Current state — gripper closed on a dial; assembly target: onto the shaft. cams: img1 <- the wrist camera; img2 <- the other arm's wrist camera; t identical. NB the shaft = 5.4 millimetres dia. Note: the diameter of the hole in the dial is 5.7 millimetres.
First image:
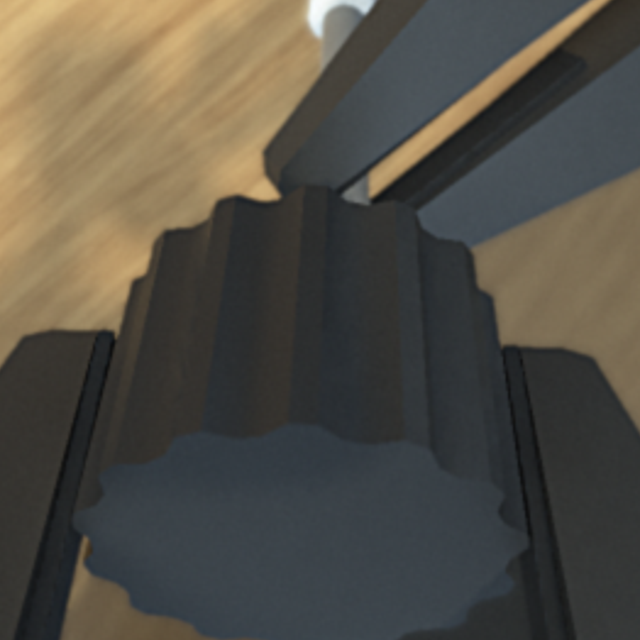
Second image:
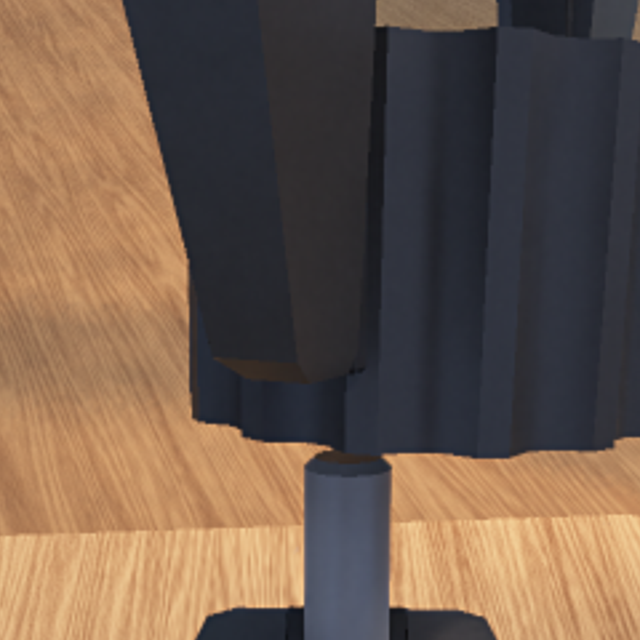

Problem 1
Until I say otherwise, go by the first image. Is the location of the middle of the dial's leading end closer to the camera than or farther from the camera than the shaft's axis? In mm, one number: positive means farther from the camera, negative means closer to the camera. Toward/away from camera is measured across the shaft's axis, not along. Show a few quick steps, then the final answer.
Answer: The first image: leading end at [311, 322], shaft at [340, 325]
The second image: leading end at [422, 408], shaft at [347, 456]
Let g be the gap along the axis, d the offset away from the first image's camera, and s the offset to the right in the first image
s ≈ -2.3 mm
In the first image it looks -0.2 mm out along the axis: 0.77 g + 0.64 d + 0.01 s = -0.2
In the second image it looks 4.5 mm across the axis (right is positive): -0.88 d - 0.47 s = 4.5
Solving: g = 3.0 mm, d = -3.9 mm
Answer: -3.9
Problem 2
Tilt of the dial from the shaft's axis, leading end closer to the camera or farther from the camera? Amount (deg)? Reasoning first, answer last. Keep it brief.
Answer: If it were straight, the dial would be seen about 50° from end-on
It's seen about 49° from end-on
Its tail end leans 50 - 49 = 1° closer to the camera, so its leading end points farther from the camera
Answer: 1° farther
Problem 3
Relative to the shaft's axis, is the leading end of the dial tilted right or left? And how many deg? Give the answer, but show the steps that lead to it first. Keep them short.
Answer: Leading end at [311, 322]
10 mm back along its center line: [305, 431]
If it were straight, that would be at [306, 432]
The difference has a component of 0.9 px left
At about 14.34 px/mm, that's 0.9 / 14.34 = 0.1 mm
Its tail end leans asin(0.1 / 10) = 1° that way, so its leading end points right
Answer: 1° right
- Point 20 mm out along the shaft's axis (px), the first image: [337, 556]
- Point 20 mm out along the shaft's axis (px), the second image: [350, 112]
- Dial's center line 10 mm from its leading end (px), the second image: [428, 239]
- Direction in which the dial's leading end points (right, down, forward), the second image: [-0.02, 0.98, 0.22]
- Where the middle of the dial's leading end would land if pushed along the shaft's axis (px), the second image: [421, 455]
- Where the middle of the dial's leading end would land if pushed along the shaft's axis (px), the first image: [312, 293]
